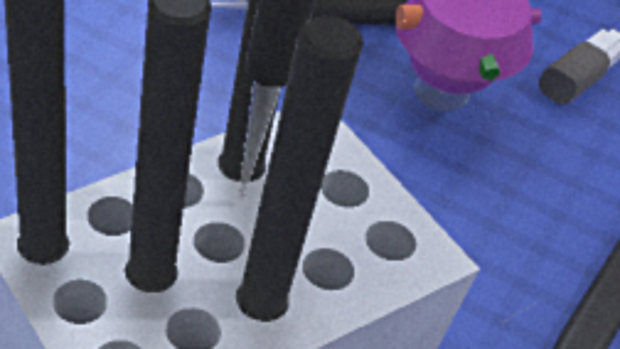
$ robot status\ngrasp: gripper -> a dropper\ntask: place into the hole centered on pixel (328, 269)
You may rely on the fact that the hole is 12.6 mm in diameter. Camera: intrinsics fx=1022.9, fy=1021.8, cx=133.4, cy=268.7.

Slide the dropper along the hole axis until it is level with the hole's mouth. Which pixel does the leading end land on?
[239, 204]
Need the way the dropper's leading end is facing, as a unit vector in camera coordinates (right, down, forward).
[-0.07, 0.59, 0.81]
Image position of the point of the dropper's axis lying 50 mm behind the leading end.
[277, 42]
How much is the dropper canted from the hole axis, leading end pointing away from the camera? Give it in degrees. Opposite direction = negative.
0
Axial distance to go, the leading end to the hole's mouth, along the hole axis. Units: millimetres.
2.4 mm
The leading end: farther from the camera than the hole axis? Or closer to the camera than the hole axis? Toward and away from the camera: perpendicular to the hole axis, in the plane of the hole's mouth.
farther
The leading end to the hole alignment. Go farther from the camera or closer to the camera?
closer
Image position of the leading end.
[240, 198]
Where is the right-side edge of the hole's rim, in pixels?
[354, 275]
